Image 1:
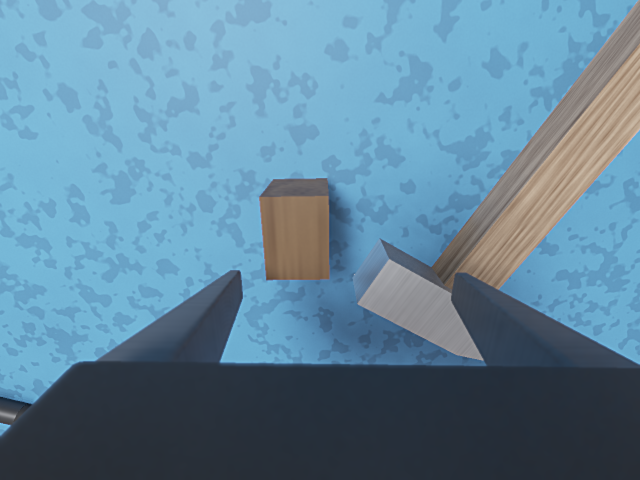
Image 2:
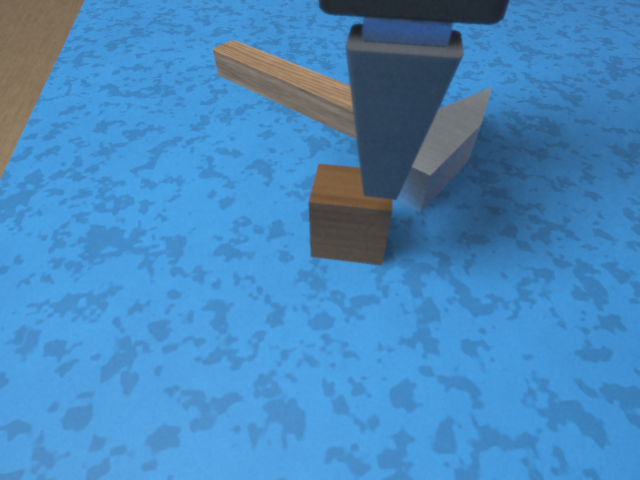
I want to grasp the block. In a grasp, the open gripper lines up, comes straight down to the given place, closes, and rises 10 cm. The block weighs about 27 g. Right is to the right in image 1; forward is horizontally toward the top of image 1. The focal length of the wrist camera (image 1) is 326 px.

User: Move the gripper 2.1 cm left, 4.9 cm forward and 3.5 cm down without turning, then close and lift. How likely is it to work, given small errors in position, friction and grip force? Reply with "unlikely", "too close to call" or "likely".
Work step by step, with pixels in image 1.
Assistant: Open fingertips: [204, 148] and [392, 150]
Their height above the table: 2.2 cm
Way in: clear.
Between the pads: nothing. They close 1.0 cm to the side of it.
Answer: unlikely
